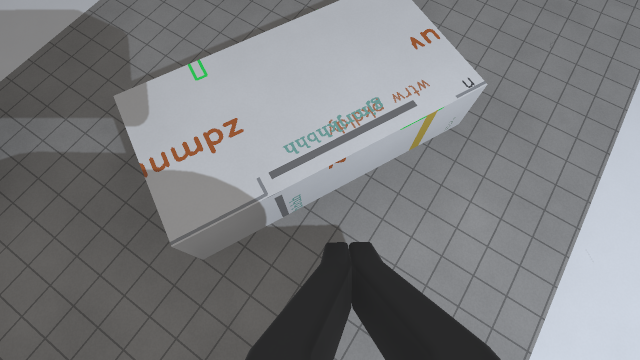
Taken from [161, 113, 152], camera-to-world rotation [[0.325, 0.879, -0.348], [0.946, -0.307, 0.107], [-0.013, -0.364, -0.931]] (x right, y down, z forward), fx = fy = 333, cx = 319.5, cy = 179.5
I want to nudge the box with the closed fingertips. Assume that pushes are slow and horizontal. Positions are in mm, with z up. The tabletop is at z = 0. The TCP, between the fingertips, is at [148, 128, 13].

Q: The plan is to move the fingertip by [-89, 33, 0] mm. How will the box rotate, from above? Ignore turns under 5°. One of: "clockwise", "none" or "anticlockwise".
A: anticlockwise

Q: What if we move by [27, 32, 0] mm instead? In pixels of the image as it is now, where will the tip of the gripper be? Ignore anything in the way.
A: [449, 305]

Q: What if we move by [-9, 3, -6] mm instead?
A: [347, 245]
